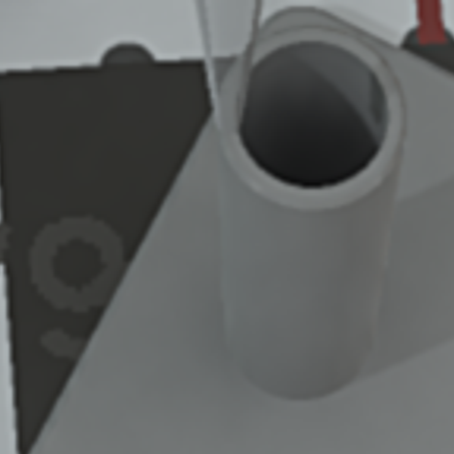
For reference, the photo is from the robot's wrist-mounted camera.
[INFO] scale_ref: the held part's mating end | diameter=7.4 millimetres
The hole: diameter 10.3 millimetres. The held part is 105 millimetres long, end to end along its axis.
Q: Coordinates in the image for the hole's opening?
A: (312, 114)
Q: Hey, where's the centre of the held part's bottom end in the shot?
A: (228, 124)
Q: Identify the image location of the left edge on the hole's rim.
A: (235, 112)
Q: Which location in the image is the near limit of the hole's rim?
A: (310, 189)
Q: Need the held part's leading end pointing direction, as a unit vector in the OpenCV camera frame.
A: [-0.05, 0.11, 0.99]
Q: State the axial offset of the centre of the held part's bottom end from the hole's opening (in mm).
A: 4.0 mm
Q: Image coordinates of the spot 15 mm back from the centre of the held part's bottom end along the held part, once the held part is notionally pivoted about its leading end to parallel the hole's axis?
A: (226, 25)
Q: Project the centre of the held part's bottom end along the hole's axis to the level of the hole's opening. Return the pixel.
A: (229, 147)
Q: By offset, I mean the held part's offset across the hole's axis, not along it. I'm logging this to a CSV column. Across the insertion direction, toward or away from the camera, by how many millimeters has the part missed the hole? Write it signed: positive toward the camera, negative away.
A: 2.4
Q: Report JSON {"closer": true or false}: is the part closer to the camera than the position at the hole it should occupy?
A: {"closer": true}
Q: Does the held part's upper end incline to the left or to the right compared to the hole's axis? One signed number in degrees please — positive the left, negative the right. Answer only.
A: -1
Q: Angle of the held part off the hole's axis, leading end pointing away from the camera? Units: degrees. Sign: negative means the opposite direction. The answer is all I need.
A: 0
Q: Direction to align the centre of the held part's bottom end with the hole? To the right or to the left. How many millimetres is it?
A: Right, 5.5 mm
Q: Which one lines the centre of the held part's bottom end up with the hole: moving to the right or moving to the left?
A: Right
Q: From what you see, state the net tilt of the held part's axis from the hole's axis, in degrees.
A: 1°
